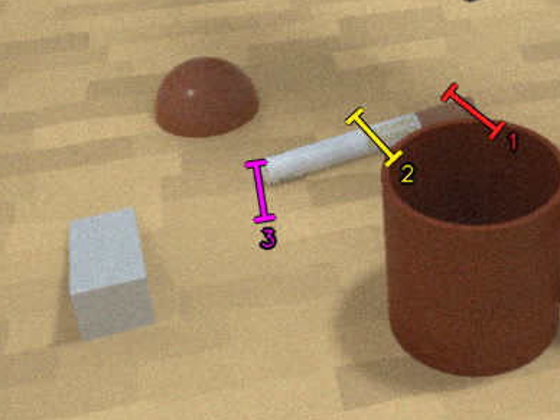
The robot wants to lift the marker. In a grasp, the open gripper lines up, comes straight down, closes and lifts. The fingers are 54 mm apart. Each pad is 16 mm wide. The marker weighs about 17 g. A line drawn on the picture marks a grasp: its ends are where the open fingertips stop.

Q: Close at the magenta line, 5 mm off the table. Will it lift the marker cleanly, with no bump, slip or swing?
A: No.
